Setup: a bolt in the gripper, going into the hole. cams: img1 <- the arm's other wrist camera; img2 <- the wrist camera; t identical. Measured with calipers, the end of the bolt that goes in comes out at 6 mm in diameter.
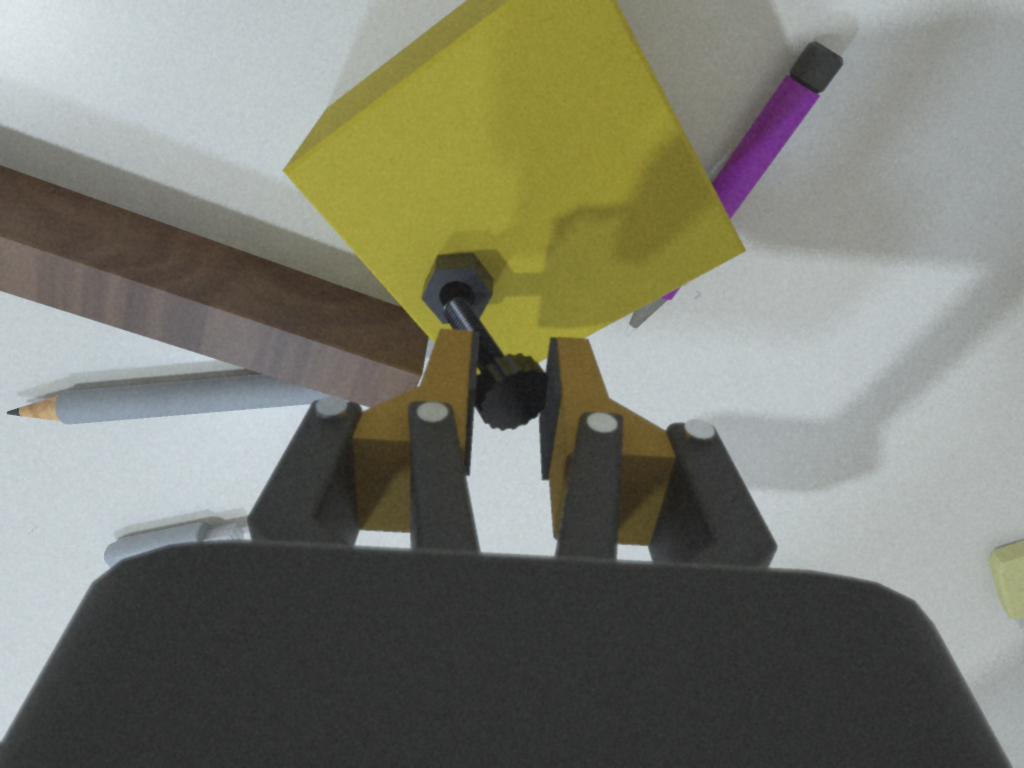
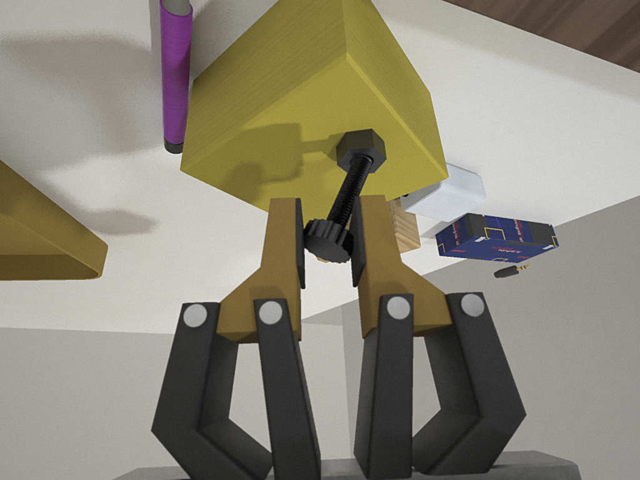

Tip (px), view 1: (455, 308)
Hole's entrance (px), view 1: (456, 296)
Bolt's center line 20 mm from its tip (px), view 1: (492, 363)
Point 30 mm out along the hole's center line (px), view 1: (446, 381)
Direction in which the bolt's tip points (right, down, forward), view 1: [-0.41, -0.60, 0.69]
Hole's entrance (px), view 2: (361, 162)
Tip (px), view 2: (363, 161)
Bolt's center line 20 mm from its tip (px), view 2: (339, 214)
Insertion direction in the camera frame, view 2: [-0.04, -0.92, 0.40]
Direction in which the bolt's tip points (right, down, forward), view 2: [0.38, -0.83, 0.40]
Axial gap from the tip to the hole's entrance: 1.3 mm
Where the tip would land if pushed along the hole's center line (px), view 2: (362, 157)
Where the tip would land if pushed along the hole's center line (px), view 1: (455, 305)
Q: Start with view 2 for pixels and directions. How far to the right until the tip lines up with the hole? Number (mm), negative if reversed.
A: -0.5
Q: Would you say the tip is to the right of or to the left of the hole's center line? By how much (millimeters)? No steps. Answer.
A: 0.5 mm right
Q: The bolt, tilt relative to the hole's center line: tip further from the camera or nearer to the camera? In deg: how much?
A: 6.9° further
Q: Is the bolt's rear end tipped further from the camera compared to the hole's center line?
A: No
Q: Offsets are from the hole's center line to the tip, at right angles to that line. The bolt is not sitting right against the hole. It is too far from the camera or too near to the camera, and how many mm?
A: Too near to the camera, by 2.1 mm.
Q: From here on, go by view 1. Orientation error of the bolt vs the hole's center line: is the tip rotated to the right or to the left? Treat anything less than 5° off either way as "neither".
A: Left
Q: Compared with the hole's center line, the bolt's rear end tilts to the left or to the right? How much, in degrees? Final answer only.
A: 24.4° right
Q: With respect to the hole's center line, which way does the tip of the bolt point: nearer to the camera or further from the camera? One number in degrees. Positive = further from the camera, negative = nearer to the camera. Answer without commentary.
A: -0.7
